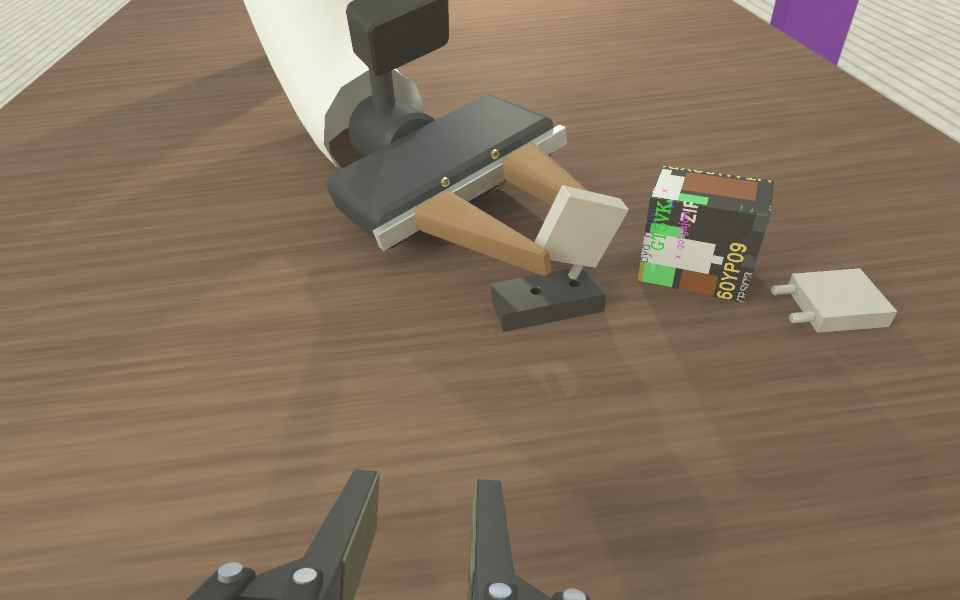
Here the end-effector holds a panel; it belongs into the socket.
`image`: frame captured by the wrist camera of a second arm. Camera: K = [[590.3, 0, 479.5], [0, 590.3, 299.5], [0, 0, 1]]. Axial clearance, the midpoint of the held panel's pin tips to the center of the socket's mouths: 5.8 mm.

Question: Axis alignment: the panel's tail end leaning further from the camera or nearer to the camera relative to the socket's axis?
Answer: Further

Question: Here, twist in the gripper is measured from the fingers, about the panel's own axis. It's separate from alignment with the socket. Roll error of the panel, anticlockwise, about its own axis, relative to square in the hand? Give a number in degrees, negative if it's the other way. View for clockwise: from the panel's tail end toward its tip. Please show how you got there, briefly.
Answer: Across its tip, its midline runs from [533, 271] to [575, 277]
Square in the fingers, that would run from [538, 278] to [570, 270]
So it's rolled about 26° clockwise
So: -26

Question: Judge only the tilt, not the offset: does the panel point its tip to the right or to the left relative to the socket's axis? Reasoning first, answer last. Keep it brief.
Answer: Tip at [554, 274]
30 mm back along its center line: [582, 223]
If it were straight, that would be at [556, 222]
The difference has a component of 26.1 px to the right
At about 2.24 px/mm, that's 26.1 / 2.24 = 11.7 mm
Its tail end leans asin(11.7 / 30) = 23° that way, so its tip points to the left
So: Left

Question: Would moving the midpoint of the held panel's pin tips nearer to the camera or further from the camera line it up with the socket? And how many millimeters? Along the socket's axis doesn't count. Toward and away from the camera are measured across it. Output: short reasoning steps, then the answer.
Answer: Tip at [554, 274], socket at [555, 286]
Gap along the axis ≈ 5.8 mm
Pushed straight in, it lands at [554, 283]
Its miss has a component of 2.9 px further from the camera
Scale that way ≈ 1.33 px/mm
Offset = 2.9 / 1.33 = 2.2 mm
So: Nearer, 2.2 mm

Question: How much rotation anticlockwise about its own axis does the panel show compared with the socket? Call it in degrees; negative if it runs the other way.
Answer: 1

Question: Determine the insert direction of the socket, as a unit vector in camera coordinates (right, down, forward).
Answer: [0.06, 0.75, 0.66]

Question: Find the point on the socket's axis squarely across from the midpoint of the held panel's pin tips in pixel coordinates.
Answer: [555, 277]

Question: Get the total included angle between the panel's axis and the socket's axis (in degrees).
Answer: 24°
